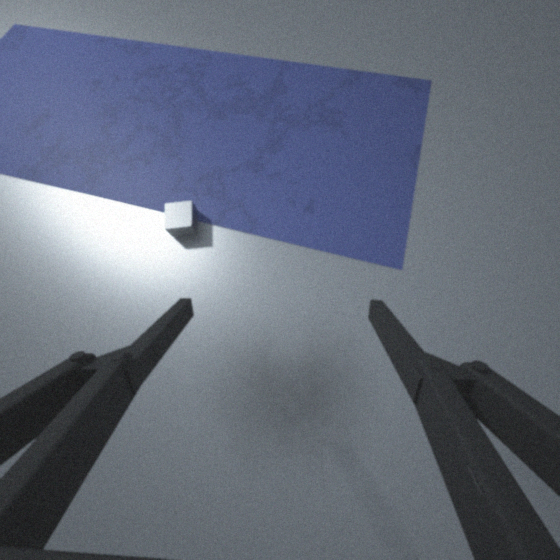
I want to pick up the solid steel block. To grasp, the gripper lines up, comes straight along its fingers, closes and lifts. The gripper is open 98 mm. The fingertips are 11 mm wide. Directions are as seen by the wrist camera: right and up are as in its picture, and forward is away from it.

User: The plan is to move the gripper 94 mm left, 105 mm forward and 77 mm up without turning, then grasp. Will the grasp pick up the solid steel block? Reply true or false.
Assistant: true
